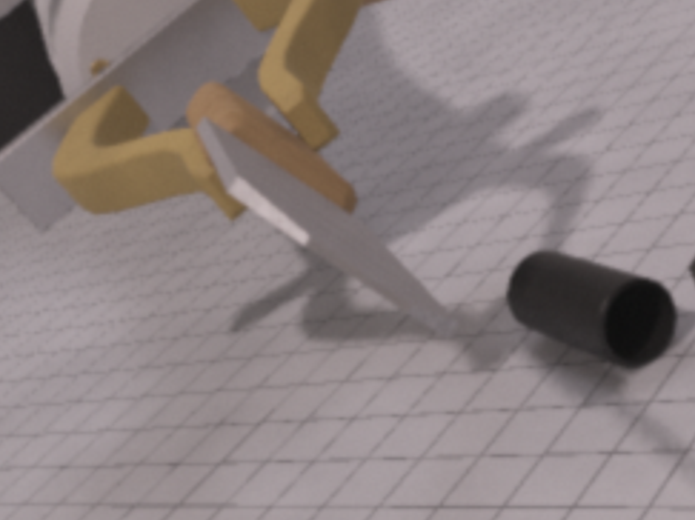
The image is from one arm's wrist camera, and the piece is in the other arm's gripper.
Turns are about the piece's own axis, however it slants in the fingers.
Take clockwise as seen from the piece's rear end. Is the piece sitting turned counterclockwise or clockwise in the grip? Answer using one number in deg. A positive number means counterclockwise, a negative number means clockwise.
-17

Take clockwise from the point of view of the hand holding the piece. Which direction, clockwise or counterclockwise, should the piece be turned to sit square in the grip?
counterclockwise

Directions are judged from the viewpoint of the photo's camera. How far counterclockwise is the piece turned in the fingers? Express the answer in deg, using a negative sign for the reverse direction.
17

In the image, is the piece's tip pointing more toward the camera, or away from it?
toward
